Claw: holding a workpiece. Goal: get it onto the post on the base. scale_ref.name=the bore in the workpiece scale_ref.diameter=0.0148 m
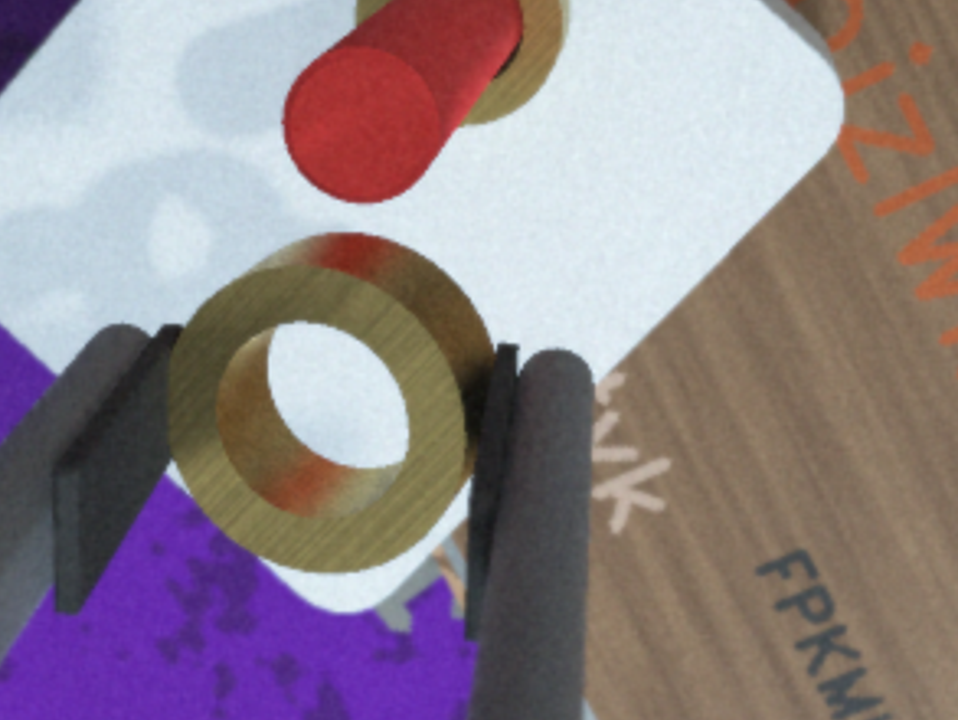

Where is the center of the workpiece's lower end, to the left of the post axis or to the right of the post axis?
Right
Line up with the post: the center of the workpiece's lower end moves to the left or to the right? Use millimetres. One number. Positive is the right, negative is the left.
-1.7
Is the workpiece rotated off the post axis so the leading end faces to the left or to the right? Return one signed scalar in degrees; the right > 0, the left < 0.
+7
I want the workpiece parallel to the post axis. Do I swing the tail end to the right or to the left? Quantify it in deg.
Right, 7°
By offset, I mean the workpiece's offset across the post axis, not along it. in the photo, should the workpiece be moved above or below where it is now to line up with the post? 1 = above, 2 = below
1
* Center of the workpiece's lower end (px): (356, 376)
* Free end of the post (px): (358, 128)
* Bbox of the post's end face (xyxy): [289, 59, 426, 196]
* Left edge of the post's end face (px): (289, 126)
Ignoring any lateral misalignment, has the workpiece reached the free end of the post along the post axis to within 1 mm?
No
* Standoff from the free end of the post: 9.8 mm
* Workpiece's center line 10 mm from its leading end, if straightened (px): (328, 424)
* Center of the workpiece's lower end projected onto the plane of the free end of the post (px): (380, 335)
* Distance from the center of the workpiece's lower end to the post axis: 17.6 mm
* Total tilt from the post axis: 7°
